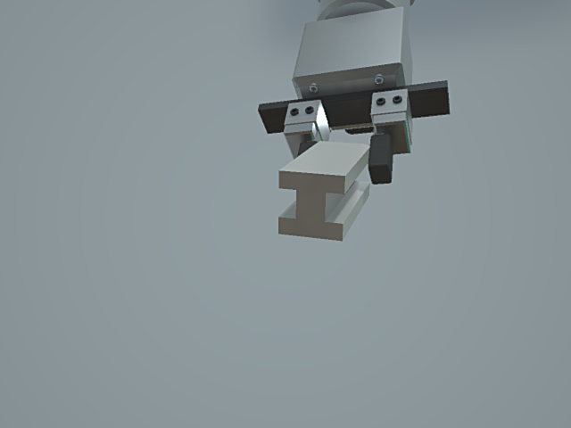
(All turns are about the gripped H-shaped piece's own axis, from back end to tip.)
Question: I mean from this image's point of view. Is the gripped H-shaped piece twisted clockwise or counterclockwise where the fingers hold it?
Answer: Clockwise

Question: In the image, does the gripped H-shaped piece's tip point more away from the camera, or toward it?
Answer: Toward
